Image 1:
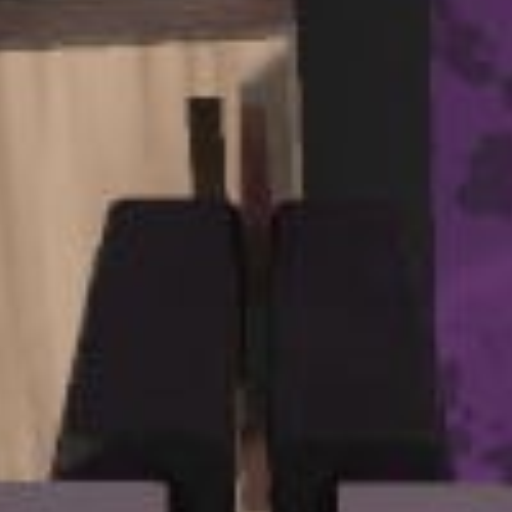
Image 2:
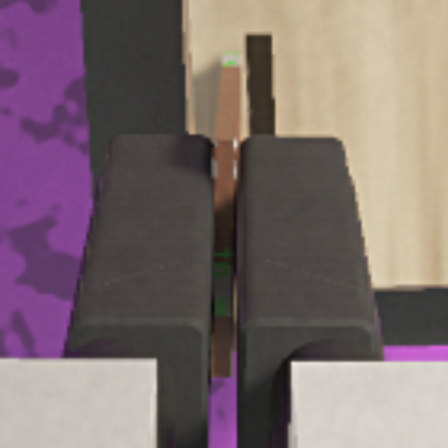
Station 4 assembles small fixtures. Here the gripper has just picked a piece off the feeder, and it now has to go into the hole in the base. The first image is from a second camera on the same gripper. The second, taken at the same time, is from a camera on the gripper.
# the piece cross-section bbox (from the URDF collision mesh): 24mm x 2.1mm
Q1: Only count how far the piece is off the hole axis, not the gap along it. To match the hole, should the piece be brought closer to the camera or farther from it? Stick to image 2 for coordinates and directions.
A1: Closer

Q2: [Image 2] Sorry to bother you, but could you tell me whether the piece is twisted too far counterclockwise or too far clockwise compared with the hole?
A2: Clockwise

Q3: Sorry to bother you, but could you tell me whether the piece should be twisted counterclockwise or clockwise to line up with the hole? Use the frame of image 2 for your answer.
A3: Counterclockwise

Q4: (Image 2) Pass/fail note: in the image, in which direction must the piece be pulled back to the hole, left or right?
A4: Right

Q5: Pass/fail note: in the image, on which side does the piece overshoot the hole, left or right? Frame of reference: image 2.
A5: Left

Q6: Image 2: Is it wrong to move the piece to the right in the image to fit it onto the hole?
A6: No
